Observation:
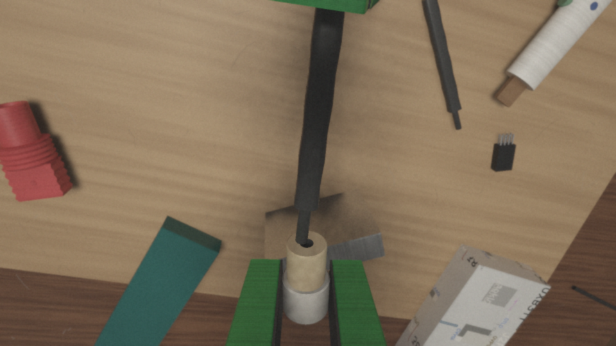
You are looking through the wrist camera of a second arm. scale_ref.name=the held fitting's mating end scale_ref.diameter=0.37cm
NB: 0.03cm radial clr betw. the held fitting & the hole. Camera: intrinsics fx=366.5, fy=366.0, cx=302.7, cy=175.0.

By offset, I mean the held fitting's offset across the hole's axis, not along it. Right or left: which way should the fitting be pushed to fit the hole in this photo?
It should be pushed to the right.
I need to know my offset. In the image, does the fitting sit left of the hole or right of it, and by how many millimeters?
Left of it, 2 mm
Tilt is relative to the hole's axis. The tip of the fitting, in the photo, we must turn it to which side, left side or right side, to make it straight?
right
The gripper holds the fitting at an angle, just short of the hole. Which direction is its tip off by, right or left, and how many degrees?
Left, 5 degrees
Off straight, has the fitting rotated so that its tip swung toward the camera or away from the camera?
Toward the camera
